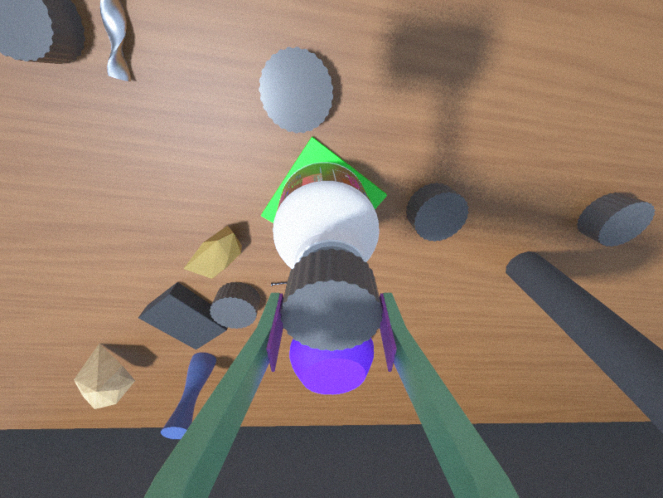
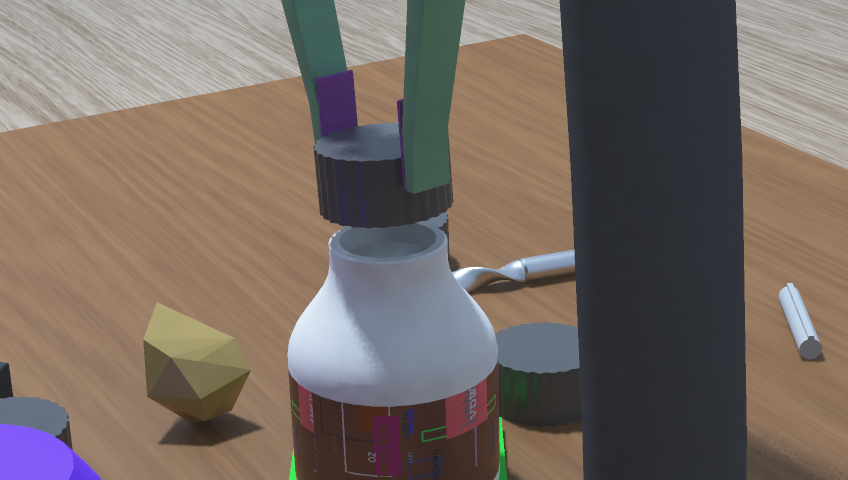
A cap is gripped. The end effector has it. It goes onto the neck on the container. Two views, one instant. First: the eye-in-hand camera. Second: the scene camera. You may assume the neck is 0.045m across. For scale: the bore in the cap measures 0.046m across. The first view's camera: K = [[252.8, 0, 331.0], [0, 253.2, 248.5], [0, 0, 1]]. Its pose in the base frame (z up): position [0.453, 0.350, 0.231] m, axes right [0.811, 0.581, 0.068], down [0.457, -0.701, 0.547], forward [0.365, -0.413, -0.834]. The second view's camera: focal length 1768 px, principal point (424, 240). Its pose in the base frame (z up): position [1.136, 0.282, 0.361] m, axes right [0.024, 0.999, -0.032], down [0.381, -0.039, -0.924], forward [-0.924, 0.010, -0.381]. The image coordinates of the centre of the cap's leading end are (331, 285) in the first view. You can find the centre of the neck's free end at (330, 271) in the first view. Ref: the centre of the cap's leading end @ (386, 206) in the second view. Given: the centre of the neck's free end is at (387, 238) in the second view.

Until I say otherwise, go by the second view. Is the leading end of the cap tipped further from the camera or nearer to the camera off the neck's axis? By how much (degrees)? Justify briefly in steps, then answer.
If it were straight, the cap would be seen about 69° from end-on
It's seen about 72° from end-on
Its rear end leans 72 - 69 = 3° further from the camera, so its leading end points nearer to the camera
Answer: Nearer, 3 degrees

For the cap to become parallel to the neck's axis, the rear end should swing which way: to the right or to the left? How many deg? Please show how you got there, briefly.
Leading end at (386, 206)
20 mm back along its center line: (382, 155)
If it were straight, that would be at (384, 155)
The difference has a component of 2.1 px to the left
At about 2.69 px/mm, that's 2.1 / 2.69 = 0.8 mm
Its rear end leans asin(0.8 / 20) = 2° that way, so its leading end points to the right
Answer: Right, 2 degrees

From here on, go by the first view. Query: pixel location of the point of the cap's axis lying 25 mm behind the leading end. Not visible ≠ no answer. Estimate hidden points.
(331, 318)

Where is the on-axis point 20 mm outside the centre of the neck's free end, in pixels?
(332, 293)

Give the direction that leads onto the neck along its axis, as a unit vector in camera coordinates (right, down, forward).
[-0.07, -0.55, 0.83]

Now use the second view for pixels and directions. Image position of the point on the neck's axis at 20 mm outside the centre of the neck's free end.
(385, 189)

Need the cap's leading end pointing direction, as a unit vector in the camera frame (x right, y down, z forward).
[0.07, 0.94, 0.33]

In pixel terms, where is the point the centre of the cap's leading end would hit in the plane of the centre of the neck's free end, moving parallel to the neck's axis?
(387, 238)

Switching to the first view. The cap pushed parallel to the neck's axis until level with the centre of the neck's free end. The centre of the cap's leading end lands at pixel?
(330, 270)

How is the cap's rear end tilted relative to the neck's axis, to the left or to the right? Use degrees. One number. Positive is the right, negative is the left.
-4

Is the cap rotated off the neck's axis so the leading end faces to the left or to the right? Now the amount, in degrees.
Right, 4 degrees
